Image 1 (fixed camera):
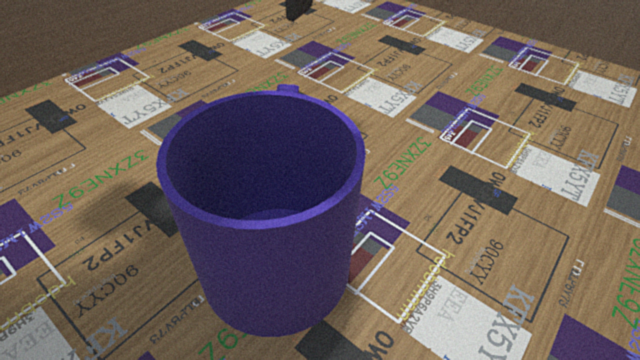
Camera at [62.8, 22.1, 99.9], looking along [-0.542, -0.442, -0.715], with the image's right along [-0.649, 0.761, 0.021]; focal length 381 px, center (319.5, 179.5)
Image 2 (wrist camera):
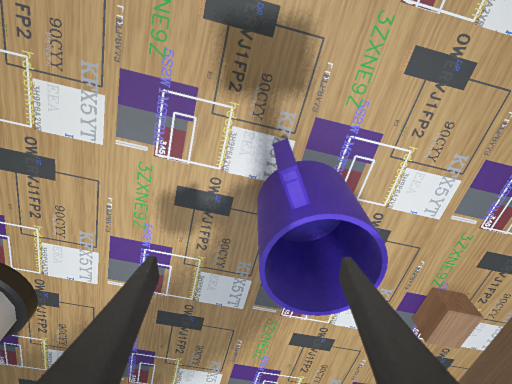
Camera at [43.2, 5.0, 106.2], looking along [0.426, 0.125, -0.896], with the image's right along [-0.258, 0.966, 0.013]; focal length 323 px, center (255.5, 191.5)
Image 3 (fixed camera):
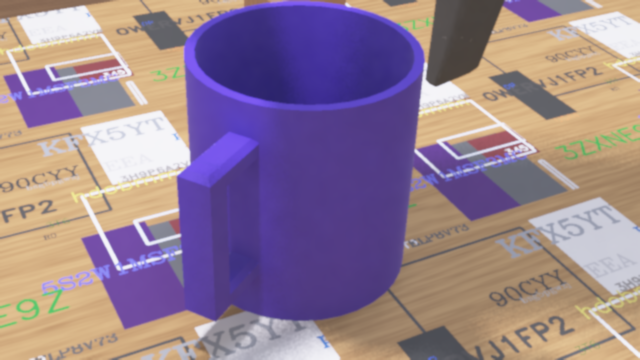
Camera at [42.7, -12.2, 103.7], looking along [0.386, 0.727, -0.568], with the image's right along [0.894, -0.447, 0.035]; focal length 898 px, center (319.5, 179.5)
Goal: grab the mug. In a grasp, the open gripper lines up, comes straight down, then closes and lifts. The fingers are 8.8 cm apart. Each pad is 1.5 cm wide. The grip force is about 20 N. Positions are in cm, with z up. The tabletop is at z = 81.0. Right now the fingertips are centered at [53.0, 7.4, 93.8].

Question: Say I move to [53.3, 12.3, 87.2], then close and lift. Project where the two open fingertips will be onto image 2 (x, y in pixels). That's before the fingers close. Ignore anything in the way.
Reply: [253, 220] and [380, 221]

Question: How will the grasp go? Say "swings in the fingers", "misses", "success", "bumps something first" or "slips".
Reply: success

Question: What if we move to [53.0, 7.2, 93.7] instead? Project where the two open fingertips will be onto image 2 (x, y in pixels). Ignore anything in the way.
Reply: [152, 264] and [334, 265]

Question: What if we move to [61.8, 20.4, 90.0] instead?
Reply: [328, 357] and [444, 357]

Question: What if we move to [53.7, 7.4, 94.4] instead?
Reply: [153, 285] and [338, 285]

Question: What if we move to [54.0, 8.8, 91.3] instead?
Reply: [190, 256] and [345, 256]

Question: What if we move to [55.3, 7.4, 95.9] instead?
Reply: [139, 335] and [333, 335]

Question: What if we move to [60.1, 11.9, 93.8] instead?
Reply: [217, 373] and [365, 373]

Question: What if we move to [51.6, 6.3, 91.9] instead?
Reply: [149, 217] and [320, 218]

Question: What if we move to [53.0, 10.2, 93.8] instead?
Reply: [215, 278] and [392, 278]
